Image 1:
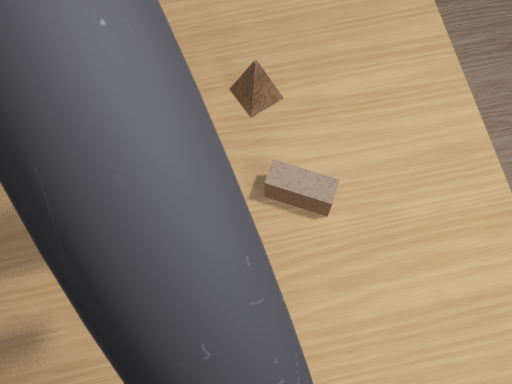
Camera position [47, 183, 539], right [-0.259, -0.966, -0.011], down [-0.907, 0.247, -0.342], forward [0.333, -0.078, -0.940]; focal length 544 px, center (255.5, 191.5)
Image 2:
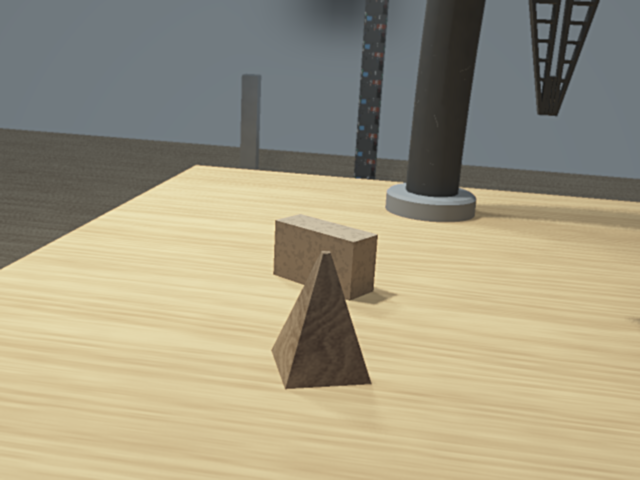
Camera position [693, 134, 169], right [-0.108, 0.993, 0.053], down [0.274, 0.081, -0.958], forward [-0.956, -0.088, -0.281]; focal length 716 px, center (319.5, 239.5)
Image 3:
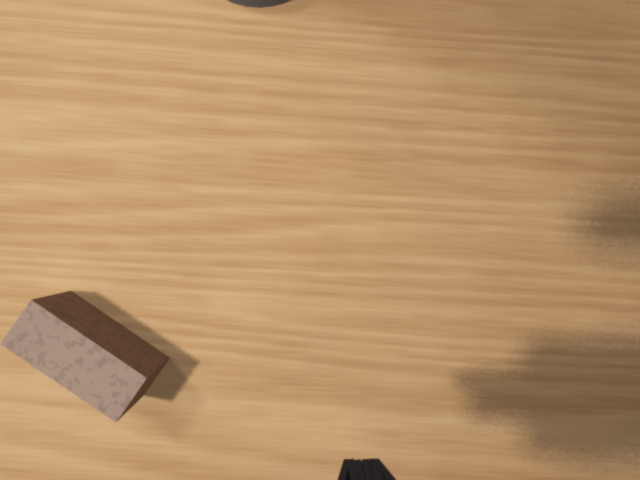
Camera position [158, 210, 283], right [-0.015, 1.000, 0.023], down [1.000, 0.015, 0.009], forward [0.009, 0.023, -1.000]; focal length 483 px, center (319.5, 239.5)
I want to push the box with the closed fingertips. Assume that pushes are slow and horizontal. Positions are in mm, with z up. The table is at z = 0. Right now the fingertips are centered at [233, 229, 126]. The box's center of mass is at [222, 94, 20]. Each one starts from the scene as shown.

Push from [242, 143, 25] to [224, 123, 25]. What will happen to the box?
It slides, and turns counterclockwise by about 10° (seen from above).

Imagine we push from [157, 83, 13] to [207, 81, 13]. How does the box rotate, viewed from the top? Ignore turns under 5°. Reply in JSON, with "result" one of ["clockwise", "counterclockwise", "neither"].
{"result": "counterclockwise"}

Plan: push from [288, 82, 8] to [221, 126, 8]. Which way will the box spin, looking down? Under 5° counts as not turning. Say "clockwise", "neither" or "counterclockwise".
counterclockwise

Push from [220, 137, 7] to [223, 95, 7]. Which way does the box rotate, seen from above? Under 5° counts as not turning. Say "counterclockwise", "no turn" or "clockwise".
clockwise

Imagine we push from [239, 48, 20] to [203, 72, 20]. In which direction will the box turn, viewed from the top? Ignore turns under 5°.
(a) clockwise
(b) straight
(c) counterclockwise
a

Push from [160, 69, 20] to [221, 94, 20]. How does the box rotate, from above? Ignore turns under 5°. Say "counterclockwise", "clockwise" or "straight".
counterclockwise

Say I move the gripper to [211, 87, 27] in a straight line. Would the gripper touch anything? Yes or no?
Yes

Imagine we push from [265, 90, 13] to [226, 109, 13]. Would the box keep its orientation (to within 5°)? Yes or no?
No
